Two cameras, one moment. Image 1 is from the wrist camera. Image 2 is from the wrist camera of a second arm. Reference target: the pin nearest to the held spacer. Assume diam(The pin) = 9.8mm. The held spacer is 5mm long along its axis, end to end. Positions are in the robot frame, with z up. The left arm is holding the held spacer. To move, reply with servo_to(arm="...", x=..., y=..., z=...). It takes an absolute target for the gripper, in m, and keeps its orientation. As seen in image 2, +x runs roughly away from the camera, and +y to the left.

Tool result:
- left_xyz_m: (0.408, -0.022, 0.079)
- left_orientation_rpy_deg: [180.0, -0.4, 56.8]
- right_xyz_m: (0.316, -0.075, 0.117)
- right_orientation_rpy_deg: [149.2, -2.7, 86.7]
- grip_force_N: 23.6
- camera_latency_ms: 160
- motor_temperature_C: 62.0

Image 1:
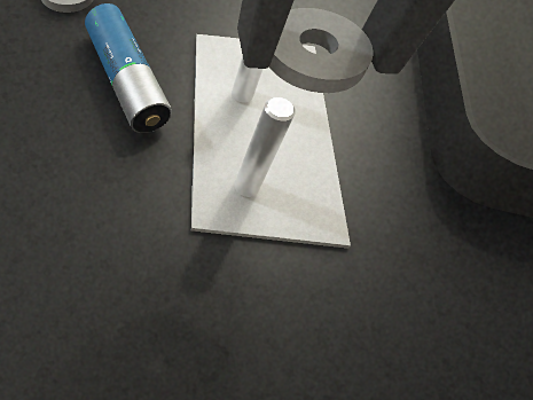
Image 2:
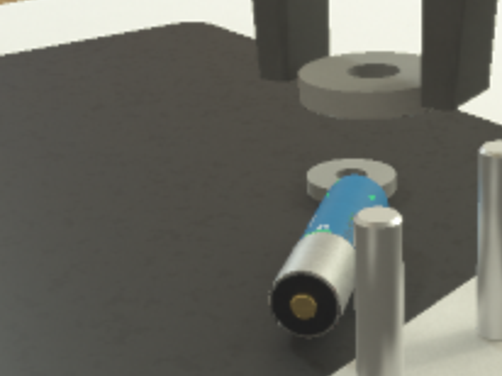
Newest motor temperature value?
62.0 C
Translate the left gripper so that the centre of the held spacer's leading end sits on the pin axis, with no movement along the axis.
servo_to(arm="left", x=0.411, y=-0.023, z=0.079)
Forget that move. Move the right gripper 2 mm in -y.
servo_to(arm="right", x=0.316, y=-0.077, z=0.117)
